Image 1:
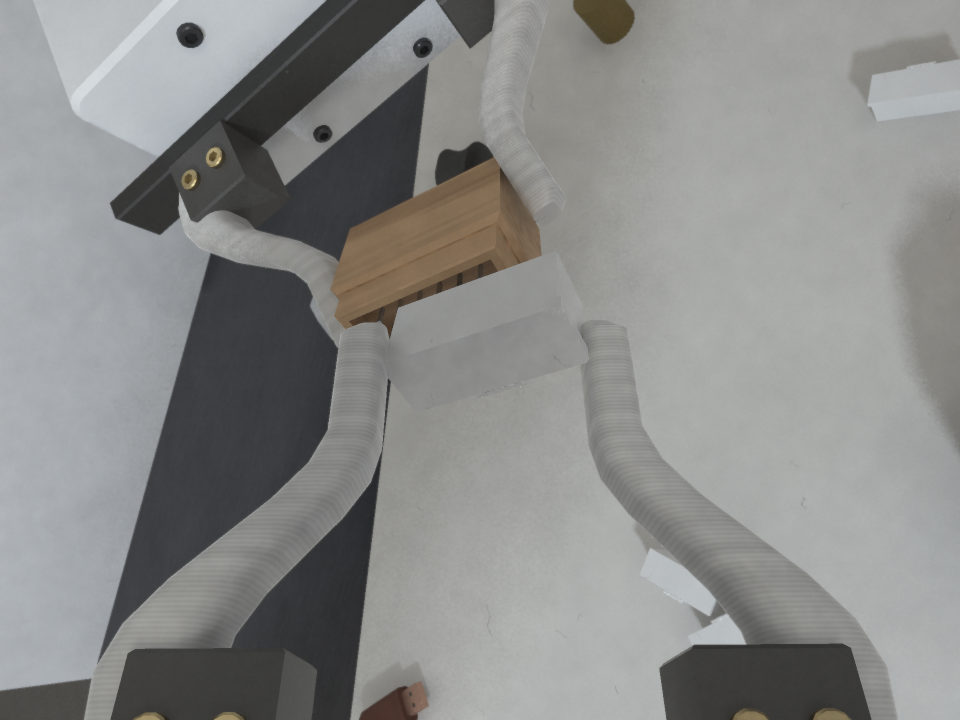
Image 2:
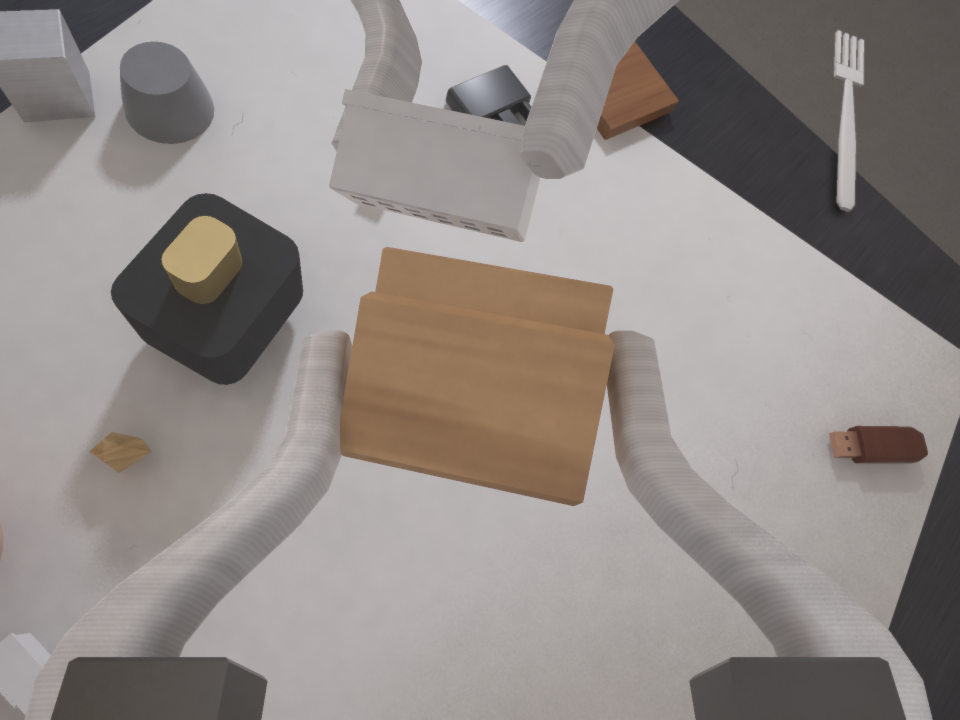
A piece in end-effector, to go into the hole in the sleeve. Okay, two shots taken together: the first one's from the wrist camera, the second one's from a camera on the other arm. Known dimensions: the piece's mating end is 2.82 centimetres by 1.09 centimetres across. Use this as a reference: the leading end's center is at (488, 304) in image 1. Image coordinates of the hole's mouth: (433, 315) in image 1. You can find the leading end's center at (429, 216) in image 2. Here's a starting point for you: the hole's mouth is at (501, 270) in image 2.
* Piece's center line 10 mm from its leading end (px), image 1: (483, 345)
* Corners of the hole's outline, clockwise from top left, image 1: (348, 321), (490, 259), (520, 308), (384, 363)
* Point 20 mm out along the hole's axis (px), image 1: (424, 394)
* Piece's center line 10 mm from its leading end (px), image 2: (445, 150)
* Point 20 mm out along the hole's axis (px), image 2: (526, 137)
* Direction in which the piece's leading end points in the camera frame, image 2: [-0.24, 0.97, 0.08]
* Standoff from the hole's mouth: 6.0 mm
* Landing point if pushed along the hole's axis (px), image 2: (422, 256)
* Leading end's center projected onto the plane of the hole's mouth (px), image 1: (488, 283)

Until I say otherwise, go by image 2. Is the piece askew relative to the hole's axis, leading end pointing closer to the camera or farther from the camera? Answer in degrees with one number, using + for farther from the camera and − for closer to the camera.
1

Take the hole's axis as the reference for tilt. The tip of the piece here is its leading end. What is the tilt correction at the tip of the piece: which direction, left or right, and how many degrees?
Right, 4°

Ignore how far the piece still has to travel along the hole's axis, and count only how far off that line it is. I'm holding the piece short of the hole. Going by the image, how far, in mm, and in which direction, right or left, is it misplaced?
12.1 mm, left

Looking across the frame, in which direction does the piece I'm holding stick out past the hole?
To the left.

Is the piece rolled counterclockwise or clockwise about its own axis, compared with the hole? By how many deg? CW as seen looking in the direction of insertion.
Clockwise, 1 degree

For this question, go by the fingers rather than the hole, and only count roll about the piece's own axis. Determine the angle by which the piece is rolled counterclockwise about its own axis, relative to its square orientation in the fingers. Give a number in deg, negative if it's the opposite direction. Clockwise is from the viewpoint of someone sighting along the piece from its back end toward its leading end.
26

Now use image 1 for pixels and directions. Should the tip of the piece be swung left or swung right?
It should be swung left.

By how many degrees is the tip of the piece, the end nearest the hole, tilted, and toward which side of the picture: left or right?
3° to the right

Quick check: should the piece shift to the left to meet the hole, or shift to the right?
It should shift to the left.

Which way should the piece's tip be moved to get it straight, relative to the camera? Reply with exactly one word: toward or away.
away

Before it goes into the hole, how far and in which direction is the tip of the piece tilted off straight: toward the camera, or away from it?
2° toward the camera
